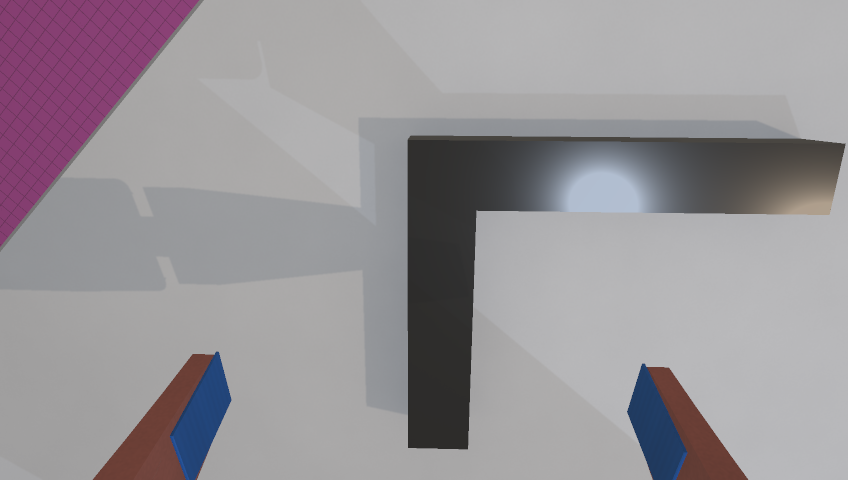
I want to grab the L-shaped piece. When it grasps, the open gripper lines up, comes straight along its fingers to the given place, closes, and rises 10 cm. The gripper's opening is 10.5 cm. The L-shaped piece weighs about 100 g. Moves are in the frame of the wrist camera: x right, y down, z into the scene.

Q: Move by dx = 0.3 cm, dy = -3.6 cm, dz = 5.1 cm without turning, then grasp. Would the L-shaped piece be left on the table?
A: No.

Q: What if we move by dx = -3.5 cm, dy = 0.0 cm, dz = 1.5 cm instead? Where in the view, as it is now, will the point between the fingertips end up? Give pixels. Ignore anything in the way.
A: (307, 367)
